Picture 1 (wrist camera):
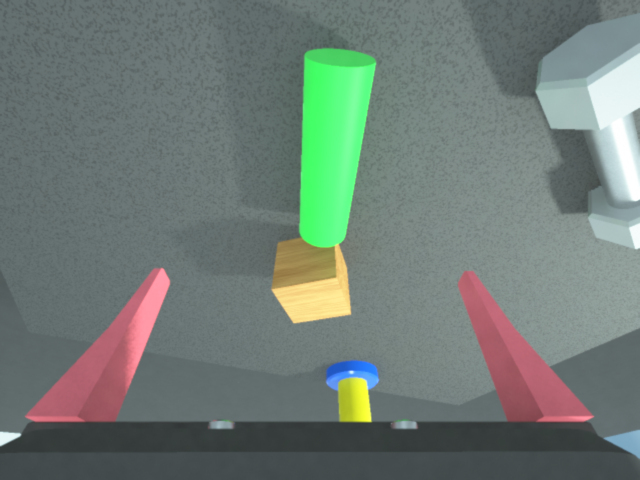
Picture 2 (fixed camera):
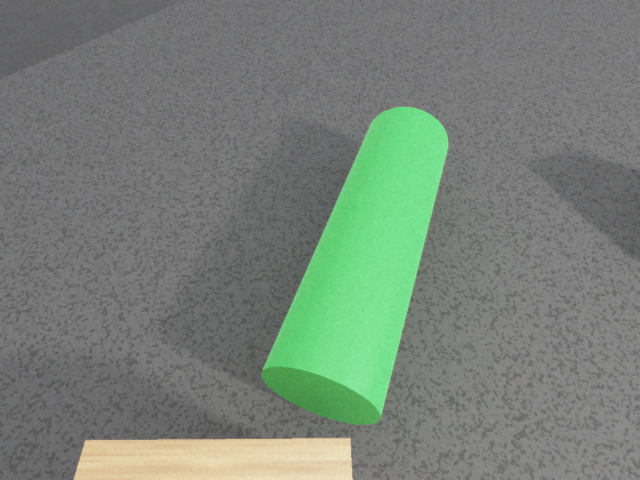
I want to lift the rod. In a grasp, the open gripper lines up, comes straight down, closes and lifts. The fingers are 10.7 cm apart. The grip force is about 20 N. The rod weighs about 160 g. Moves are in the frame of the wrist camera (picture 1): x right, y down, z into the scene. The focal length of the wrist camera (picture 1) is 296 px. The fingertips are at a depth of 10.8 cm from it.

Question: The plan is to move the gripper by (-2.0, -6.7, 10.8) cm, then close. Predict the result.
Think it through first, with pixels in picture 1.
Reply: Open fingertips: (216, 164) and (363, 166)
Their height above the table: 2.3 cm
Way in: clear.
The fingers overlap it by 1.8 cm from their tips.
Width at the pads: 4.0 cm
Once gripped, the pads press on it about 10° from head-on.
Weight: about 160 g
Center of mass: (329, 162), 0.1 cm horizontally from the middle of where it's gripped
The pads can hold that.
Answer: It's held firmly, and lifts cleanly.
